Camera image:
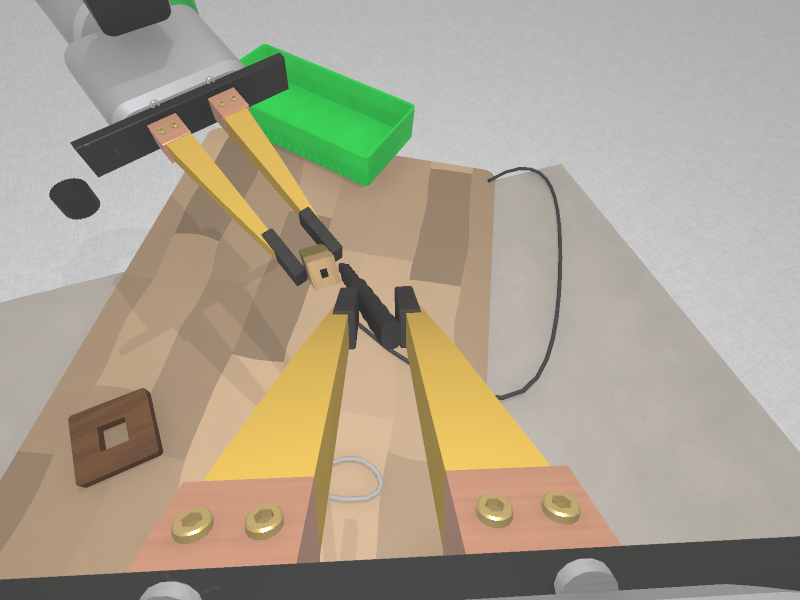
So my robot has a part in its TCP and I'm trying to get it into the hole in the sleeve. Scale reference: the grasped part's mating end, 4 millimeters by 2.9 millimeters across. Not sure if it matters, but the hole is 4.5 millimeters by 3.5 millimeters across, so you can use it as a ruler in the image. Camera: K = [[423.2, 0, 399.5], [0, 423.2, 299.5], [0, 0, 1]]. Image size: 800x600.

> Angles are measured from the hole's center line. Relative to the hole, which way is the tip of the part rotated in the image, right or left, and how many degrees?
Right, 2 degrees

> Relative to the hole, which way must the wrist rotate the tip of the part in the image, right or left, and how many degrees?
Left, 2 degrees

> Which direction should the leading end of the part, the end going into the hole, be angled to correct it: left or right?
left

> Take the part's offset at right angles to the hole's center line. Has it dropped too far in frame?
No

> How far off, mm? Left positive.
-8.4 mm
